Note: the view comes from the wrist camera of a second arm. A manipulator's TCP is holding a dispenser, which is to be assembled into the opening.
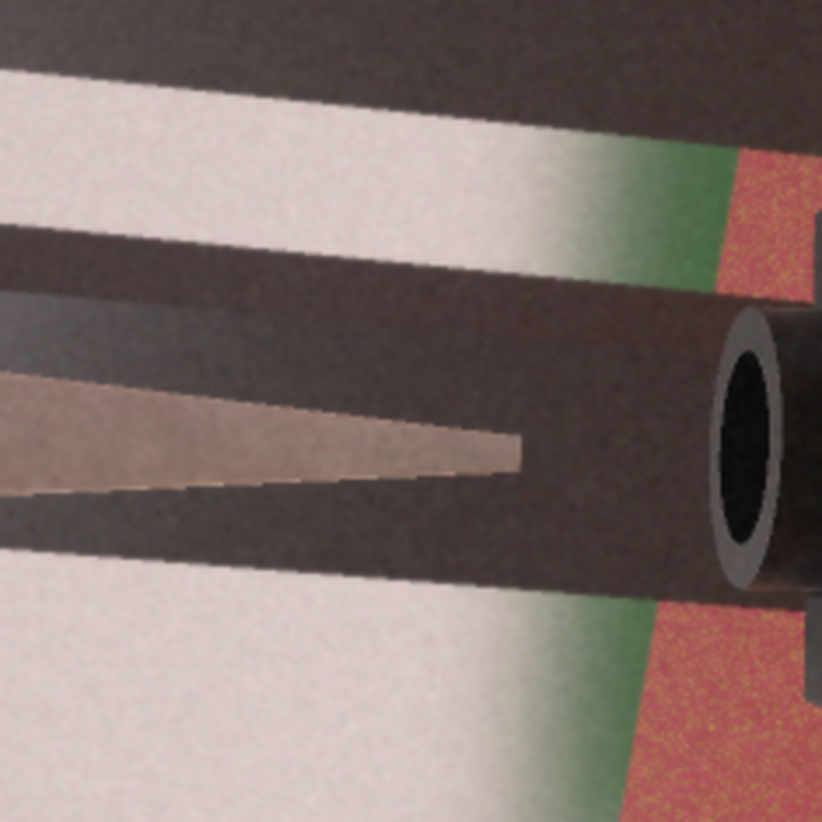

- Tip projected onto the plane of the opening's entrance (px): (736, 460)
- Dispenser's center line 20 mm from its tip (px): (86, 437)
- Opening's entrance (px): (743, 447)
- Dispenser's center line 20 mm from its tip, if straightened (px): (85, 440)
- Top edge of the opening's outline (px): (747, 350)
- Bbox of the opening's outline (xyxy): [719, 350, 769, 544]
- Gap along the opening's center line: 10 mm
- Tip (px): (518, 454)

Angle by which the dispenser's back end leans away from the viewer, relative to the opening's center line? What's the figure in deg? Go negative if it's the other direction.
2.4

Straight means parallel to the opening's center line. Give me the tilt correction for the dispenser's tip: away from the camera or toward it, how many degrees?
Away from the camera, 2.4°
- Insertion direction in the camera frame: [0.99, 0.02, 0.14]
